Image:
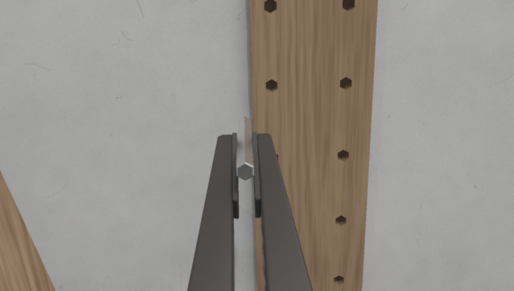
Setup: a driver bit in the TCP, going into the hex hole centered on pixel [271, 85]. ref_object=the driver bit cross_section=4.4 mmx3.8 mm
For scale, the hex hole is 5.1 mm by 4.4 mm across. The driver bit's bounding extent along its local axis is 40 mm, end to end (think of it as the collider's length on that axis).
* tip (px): (244, 122)
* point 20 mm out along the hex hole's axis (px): (275, 96)
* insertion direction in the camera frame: [-0.04, -0.30, 0.95]
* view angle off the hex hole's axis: 11°
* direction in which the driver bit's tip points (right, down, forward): [-0.03, -0.31, 0.95]
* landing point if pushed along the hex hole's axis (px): (243, 99)
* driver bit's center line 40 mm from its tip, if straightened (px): (246, 170)
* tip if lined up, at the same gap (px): (279, 105)
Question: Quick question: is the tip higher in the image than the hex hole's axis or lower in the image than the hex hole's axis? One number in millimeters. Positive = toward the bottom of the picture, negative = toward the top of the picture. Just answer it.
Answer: 5
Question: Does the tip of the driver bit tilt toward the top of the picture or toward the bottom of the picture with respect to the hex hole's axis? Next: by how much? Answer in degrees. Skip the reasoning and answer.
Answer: 0°
